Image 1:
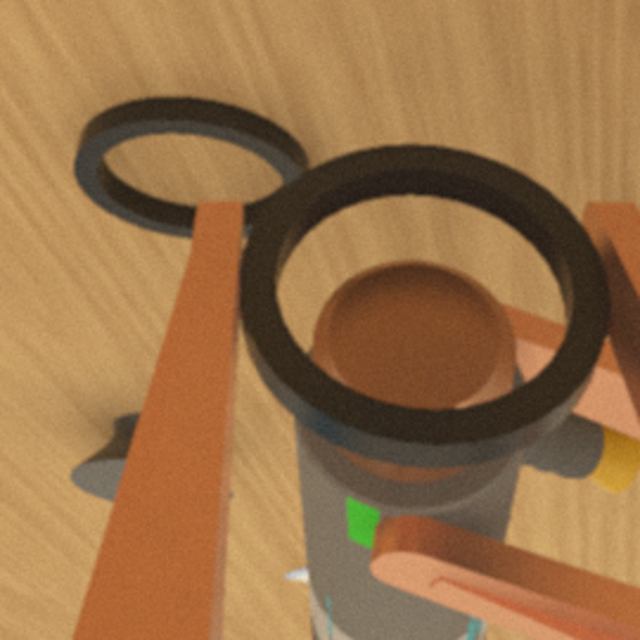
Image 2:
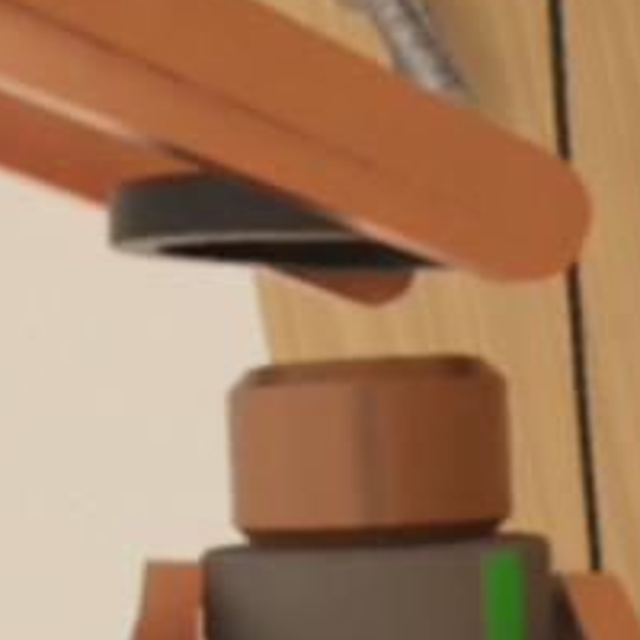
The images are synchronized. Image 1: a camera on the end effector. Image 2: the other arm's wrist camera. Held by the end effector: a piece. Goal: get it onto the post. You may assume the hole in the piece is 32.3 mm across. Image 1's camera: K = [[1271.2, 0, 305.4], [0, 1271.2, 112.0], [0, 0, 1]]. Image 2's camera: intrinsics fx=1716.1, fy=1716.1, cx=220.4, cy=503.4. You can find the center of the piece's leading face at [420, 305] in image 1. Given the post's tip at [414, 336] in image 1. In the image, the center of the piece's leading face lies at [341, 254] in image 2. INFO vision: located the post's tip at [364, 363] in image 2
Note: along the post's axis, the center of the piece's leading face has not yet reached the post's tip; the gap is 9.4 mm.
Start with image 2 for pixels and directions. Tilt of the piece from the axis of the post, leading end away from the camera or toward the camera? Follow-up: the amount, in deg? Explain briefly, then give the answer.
Leading end at [341, 254]
10 mm back along its center line: [344, 137]
If it were straight, that would be at [336, 137]
The difference has a component of 0.7 px toward the camera
At about 2.1 px/mm, that's 0.7 / 2.1 = 0.3 mm
Its back end leans asin(0.3 / 10) = 2° that way, so its leading end points away from the camera
Answer: away, 2 deg
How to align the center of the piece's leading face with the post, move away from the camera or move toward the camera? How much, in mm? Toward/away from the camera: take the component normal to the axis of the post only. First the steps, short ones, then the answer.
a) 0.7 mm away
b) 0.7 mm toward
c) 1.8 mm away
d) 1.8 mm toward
Image 2: leading end at [341, 254], post at [364, 363]
Image 1: leading end at [420, 305], post at [414, 336]
Let g be the gap along the axis, d the offset away from image 2's camera, and s the offset to the right in image 2
s ≈ -1.5 mm
In image 2 it looks 9.4 mm out along the axis: 1.0 g - 0.05 d = 9.4
In image 1 it looks 0.5 mm across the axis (right is positive): -0.99 d + 0.13 s = 0.5
Solving: g = 9.4 mm, d = -0.7 mm
Answer: a
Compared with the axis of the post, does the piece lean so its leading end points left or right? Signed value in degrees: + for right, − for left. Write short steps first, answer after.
Leading end at [341, 254]
10 mm back along its center line: [344, 137]
If it were straight, that would be at [336, 137]
The difference has a component of 8.7 px right
At about 11.69 px/mm, that's 8.7 / 11.69 = 0.7 mm
Its back end leans asin(0.7 / 10) = 4° that way, so its leading end points left
Answer: -4
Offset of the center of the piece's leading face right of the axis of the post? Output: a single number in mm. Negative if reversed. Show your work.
Leading end at [341, 254], post at [364, 363]
Gap along the axis ≈ 9.4 mm
Pushed straight on, it lands at [346, 363]
Its miss has a component of 18.0 px left
Scale that way ≈ 11.61 px/mm
Offset = 18.0 / 11.61 = 1.6 mm
Answer: -1.6
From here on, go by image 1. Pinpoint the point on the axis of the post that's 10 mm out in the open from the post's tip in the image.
[417, 290]
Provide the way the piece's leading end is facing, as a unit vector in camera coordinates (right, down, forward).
[-0.02, 0.70, 0.72]
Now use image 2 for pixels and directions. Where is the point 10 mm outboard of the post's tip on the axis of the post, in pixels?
[359, 247]
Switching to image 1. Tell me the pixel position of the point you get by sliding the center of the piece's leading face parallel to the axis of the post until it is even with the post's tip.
[417, 348]
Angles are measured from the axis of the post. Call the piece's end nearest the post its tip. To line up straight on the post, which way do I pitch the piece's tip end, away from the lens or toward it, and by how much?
Away from the lens, 4°
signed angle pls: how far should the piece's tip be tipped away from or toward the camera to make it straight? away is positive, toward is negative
+4°
